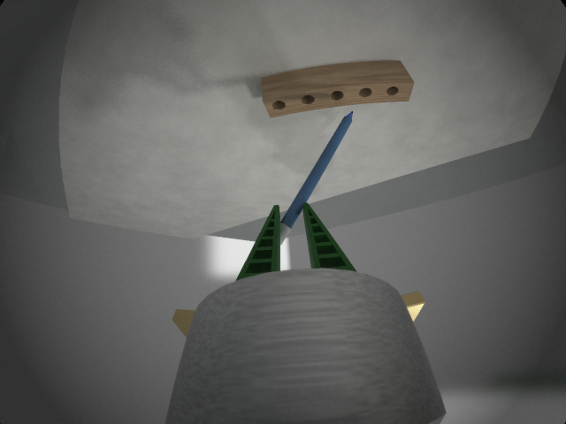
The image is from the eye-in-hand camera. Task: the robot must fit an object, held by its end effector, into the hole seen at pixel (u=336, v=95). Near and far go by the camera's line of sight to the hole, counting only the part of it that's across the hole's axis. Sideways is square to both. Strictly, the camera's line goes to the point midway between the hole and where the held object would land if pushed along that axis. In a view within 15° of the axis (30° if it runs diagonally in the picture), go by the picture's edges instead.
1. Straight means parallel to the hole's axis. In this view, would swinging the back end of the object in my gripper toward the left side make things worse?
Yes
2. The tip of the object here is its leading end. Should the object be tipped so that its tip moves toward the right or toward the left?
Its tip should move toward the left.
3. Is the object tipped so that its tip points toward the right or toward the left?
Its tip points toward the right.
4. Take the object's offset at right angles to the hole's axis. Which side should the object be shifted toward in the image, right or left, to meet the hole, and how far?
Left, 10 mm
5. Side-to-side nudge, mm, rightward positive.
-10 mm
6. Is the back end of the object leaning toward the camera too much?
Yes
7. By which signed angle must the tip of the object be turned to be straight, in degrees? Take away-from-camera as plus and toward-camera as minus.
-18°
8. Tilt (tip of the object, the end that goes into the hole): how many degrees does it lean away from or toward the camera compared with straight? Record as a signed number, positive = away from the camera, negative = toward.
18°
